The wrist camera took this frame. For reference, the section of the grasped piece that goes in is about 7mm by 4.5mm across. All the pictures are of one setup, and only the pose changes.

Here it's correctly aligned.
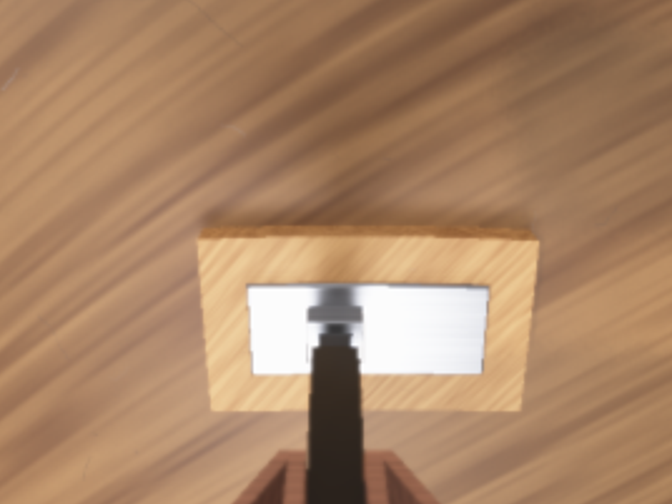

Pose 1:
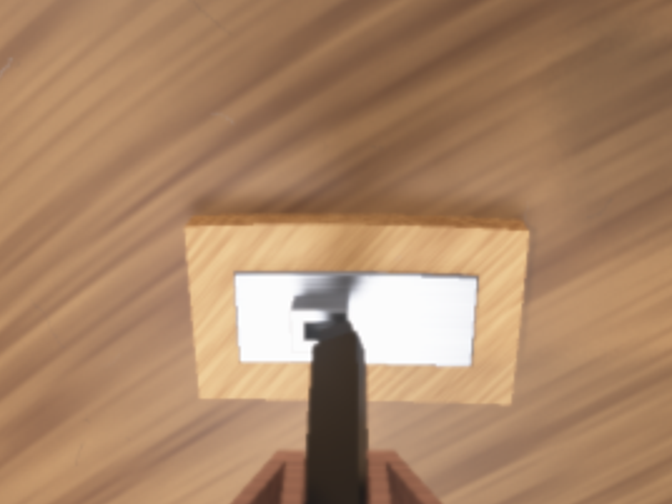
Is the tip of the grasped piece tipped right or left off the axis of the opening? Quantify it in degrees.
Left, 2.0°

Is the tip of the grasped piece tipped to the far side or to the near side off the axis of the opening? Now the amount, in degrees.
Near side, 2.5°

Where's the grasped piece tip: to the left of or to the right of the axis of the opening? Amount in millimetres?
Right, 4.1 mm

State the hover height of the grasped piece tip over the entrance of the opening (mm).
0.3 mm

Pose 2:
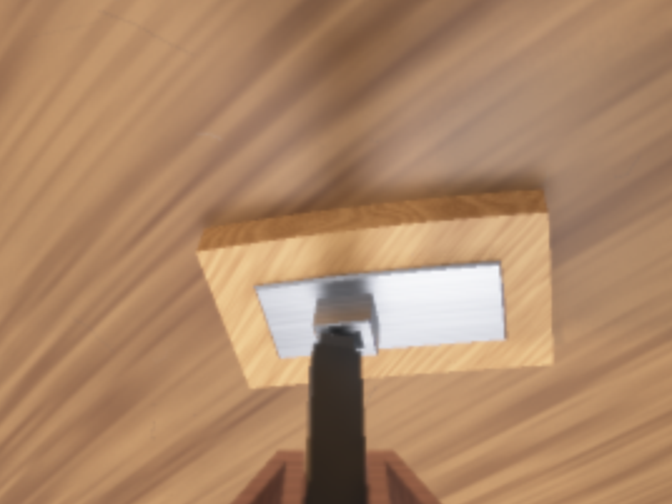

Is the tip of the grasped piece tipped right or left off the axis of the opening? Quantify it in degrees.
Left, 3.2°

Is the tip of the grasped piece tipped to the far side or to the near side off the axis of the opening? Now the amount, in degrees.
Far side, 18.7°

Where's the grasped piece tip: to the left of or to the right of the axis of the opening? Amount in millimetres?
Left, 2.1 mm

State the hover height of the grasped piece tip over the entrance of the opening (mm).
0.9 mm

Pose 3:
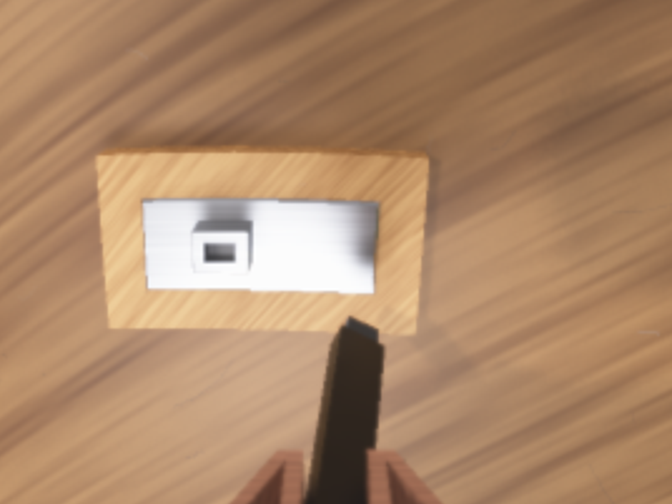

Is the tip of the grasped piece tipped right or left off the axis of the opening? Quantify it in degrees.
Right, 2.9°

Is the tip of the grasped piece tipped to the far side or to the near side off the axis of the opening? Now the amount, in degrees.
Near side, 5.6°

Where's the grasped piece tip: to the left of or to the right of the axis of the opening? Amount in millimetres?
Right, 32.2 mm

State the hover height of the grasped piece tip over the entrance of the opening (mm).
9.9 mm

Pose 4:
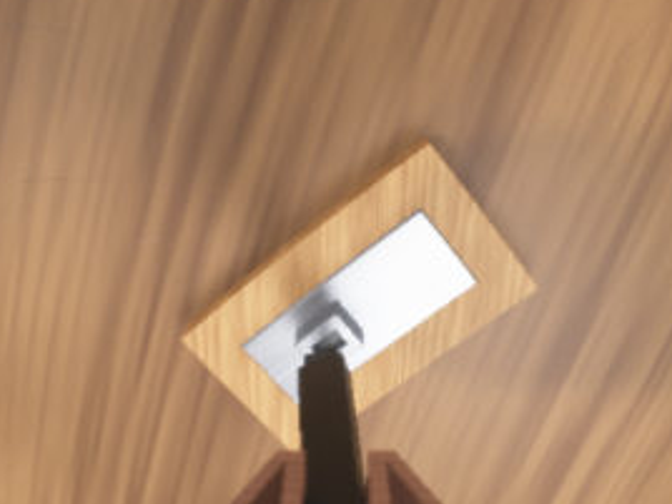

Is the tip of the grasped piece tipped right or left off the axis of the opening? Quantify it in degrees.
Left, 2.9°

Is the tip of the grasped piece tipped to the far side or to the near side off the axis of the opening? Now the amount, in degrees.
Far side, 3.0°

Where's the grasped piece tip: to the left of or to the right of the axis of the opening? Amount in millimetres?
Left, 1.3 mm

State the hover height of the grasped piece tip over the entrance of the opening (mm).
8.3 mm

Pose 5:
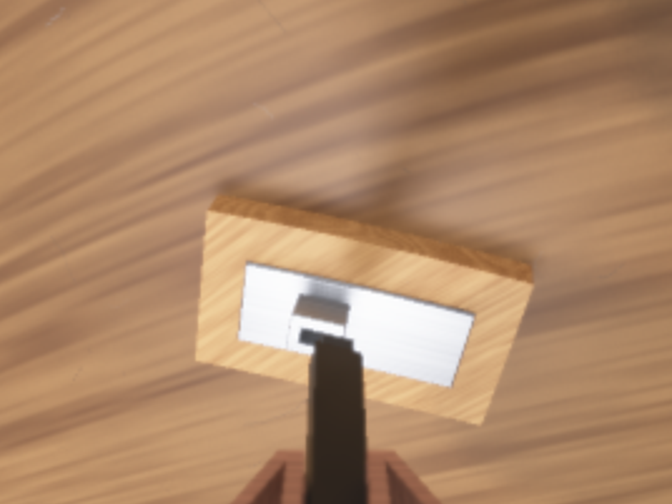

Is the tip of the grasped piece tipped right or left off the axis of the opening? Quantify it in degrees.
Left, 5.9°

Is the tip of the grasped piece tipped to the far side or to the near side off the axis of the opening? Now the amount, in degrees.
Far side, 12.2°

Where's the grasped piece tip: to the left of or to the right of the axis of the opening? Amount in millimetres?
Right, 4.6 mm

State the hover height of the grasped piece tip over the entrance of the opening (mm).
7.2 mm

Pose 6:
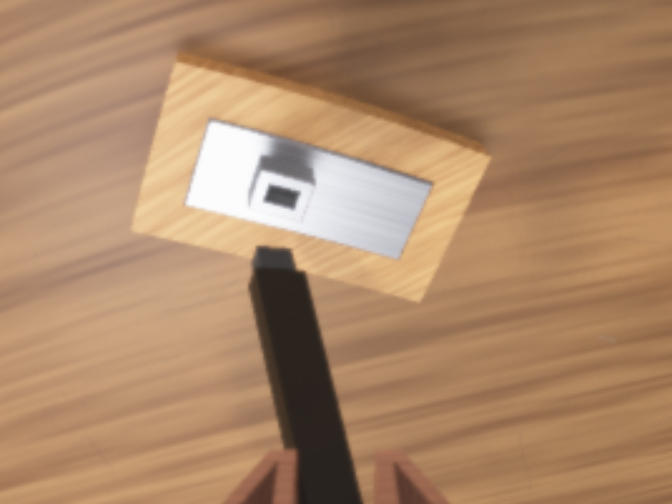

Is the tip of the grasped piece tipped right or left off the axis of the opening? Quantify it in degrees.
Left, 6.3°

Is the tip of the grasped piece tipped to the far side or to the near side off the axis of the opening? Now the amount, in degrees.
Near side, 14.4°

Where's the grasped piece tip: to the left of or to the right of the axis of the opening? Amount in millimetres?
Left, 3.0 mm

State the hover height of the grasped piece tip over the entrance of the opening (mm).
22.4 mm

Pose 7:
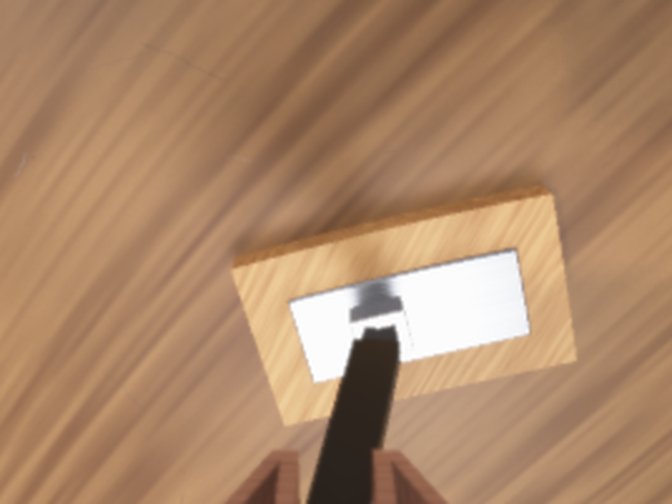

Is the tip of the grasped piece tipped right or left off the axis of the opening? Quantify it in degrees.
Right, 9.2°

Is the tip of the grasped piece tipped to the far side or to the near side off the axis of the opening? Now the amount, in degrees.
Near side, 1.1°

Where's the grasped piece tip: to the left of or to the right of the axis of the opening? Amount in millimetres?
Left, 0.4 mm

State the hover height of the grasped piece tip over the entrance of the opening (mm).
7.3 mm
